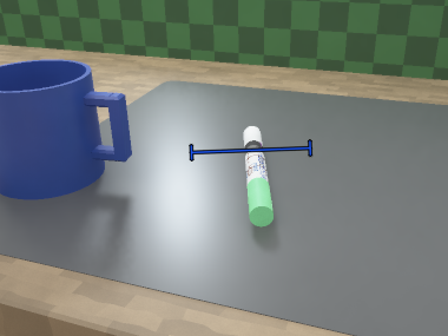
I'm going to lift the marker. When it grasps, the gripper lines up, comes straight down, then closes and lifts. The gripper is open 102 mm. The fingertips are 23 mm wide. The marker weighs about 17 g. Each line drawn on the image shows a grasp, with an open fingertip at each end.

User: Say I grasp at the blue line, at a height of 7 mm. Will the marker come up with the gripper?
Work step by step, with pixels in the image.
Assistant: Open fingertips: (191, 152) and (310, 148)
Way in: clear.
The fingers overlap it by 9 mm from their tips.
Width at the pads: 15 mm
Once gripped, the pads press on it head-on.
Weight: about 17 g
Center of mass: (256, 168), 37 mm horizontally from the middle of where it's gripped
The pads can hold that.
Answer: Yes
